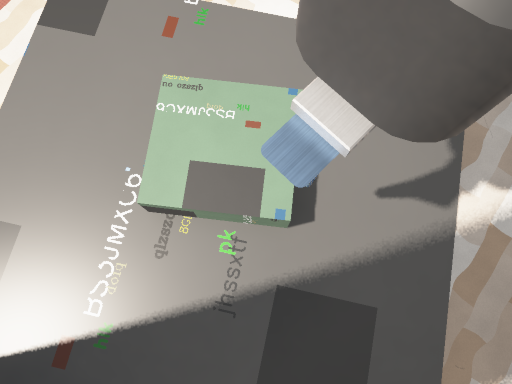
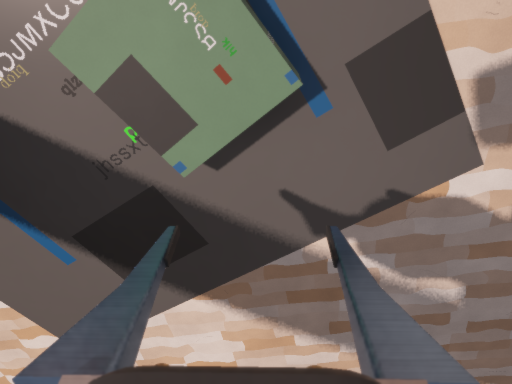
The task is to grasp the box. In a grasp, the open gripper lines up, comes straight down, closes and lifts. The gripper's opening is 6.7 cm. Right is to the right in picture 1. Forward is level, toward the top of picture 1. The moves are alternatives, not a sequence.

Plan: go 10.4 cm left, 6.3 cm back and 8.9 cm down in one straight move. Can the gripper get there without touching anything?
No

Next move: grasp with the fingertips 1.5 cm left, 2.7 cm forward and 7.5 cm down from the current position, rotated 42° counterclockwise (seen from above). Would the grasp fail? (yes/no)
yes

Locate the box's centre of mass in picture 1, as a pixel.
(224, 151)
